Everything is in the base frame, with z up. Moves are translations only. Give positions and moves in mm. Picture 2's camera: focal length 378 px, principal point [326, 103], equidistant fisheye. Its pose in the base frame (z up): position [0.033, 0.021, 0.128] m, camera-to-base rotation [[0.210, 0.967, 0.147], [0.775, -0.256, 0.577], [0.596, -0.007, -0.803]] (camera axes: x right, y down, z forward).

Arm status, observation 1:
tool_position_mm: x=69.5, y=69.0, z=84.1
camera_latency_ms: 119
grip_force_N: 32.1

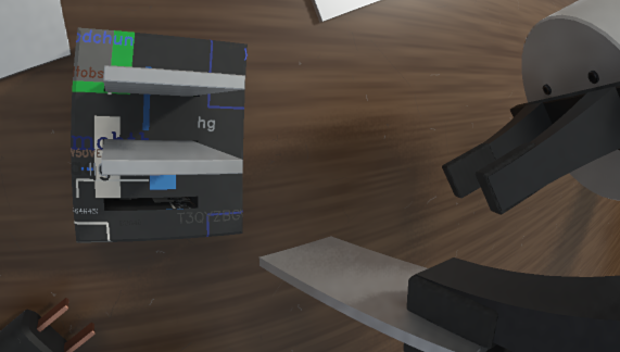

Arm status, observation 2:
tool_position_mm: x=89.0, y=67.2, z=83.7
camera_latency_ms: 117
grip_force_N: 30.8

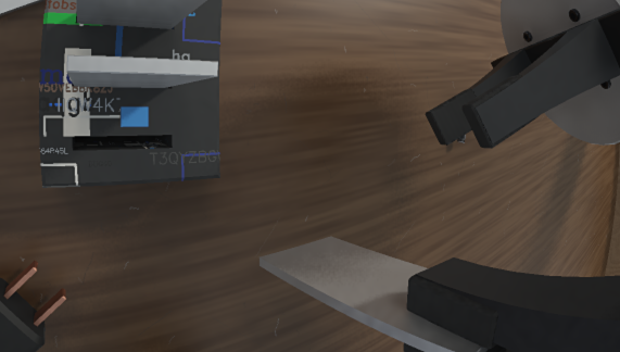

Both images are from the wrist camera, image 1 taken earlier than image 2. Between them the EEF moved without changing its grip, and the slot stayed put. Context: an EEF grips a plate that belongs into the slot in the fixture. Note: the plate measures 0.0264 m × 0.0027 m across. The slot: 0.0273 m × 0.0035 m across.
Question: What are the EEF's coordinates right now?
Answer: x=89.0, y=67.2, z=83.7
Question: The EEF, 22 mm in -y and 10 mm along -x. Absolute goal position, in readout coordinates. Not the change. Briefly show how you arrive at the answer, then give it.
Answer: Now at x=89.0, y=67.2, z=83.7
Move by x=-10.0, y=-22.0, z=0.0
x: 89.0 - 10.0 = 79.0
y: 67.2 - 22.0 = 45.2
z: 83.7 + 0.0 = 83.7
Final answer: x=79.0, y=45.2, z=83.7
